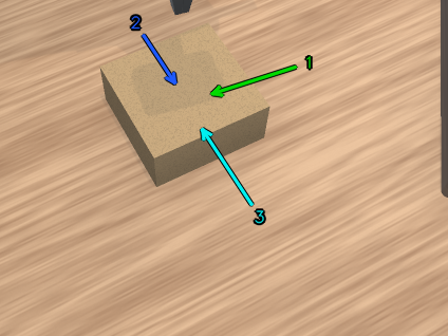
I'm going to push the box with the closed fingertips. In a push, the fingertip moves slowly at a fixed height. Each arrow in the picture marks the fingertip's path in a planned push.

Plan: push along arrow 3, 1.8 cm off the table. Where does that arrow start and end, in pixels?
From (251, 204) to (202, 129)

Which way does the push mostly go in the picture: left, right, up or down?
up

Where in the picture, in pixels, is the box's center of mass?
(183, 102)

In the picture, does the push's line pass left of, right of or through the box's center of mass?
Through it

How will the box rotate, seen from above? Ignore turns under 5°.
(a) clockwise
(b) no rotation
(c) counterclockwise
b
